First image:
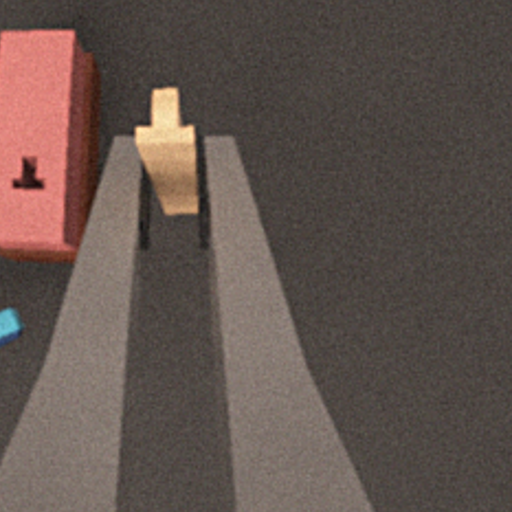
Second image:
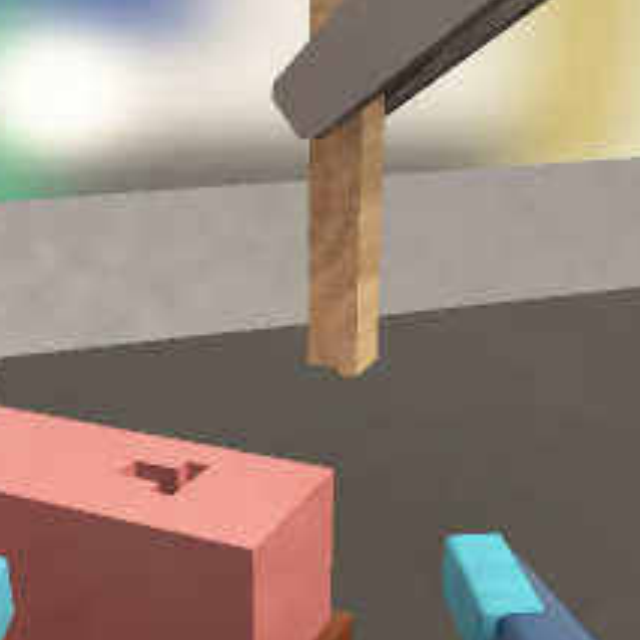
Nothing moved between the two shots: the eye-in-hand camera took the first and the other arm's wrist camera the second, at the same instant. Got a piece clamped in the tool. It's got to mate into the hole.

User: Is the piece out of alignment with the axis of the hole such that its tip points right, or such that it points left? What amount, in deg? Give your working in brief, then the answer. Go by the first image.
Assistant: Tip at x=182, y=197
50 mm back along its center line: x=172, y=150
If it were straight, that would be at x=178, y=150
The difference has a component of 5.9 px left
At about 5.12 px/mm, that's 5.9 / 5.12 = 1.2 mm
Its rear end leans asin(1.2 / 50) = 1° that way, so its tip points right
So: Right, 1°
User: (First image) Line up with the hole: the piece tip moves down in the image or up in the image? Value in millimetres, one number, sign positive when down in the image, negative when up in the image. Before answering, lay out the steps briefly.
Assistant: Tip at x=182, y=197, hole at x=29, y=172
Gap along the axis ≈ 2.2 mm
Pushed straight in, it lands at x=182, y=198
Its miss has a component of 24.4 px down in the image
Scale that way ≈ 3.46 px/mm
Offset = 24.4 / 3.46 = 7.1 mm
So: -7.1
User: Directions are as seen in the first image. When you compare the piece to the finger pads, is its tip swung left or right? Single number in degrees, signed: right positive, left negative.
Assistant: +3
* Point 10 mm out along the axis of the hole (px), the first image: x=19, y=164
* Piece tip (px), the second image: x=339, y=363
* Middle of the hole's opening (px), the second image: x=158, y=473
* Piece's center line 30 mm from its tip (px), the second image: x=342, y=168
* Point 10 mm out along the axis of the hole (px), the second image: x=154, y=400
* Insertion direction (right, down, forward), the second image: [0.01, 0.90, 0.43]
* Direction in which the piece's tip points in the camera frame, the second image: [0.02, 0.89, 0.45]
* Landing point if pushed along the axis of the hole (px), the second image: x=339, y=376
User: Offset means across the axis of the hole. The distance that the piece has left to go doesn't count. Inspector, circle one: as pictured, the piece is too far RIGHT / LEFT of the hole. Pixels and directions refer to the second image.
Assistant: Right
